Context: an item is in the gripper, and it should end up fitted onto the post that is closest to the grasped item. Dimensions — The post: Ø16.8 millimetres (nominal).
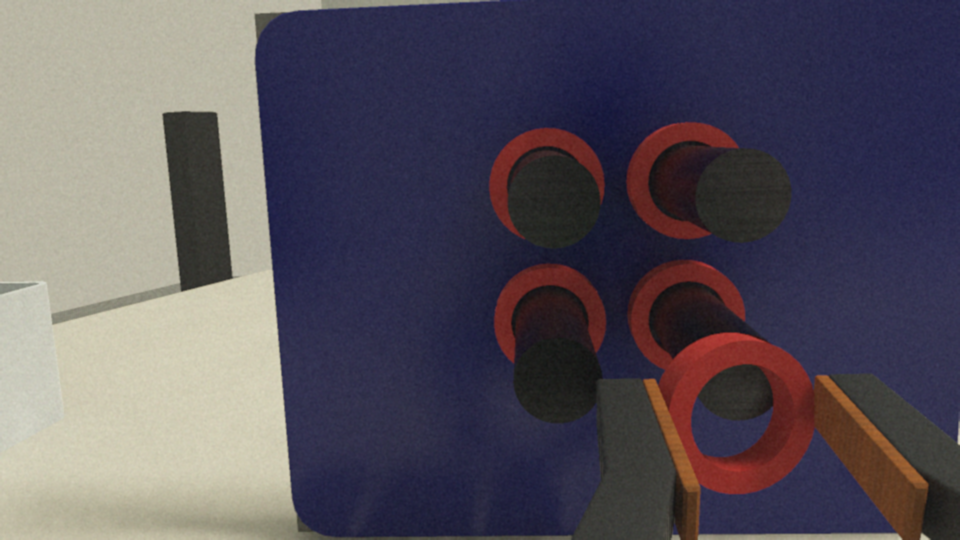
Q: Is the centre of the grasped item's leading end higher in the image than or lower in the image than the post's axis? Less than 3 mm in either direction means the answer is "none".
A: lower
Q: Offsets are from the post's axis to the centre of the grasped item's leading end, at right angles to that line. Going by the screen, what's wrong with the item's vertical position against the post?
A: It's low
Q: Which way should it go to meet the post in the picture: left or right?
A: Right
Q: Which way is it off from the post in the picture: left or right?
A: Left
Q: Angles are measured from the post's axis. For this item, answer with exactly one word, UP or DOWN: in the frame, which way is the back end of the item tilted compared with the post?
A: UP
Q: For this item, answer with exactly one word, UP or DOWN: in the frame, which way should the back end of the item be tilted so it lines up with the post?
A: DOWN
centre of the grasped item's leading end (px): [724, 406]
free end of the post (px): [739, 377]
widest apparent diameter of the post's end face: 93 px
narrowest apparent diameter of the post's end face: 86 px
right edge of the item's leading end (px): [794, 403]
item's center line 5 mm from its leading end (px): [737, 414]
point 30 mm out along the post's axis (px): [796, 440]
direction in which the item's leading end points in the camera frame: [-0.14, -0.11, 0.98]
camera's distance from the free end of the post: 15.2 cm
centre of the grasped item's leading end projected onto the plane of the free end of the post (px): [720, 401]
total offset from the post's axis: 6 mm
